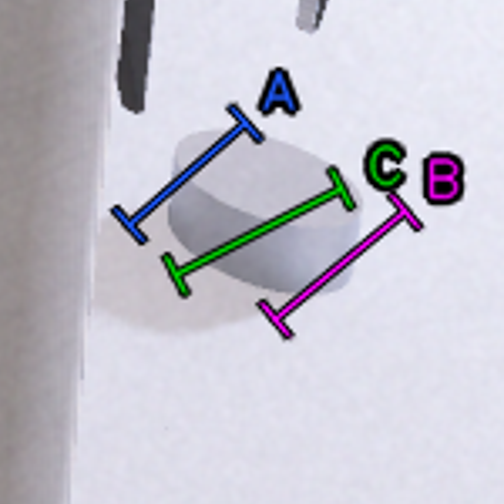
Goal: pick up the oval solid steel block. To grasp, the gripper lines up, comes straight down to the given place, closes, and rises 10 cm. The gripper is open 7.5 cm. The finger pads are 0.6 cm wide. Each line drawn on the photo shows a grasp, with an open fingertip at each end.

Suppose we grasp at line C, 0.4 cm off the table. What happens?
It's held firmly, and lifts cleanly.
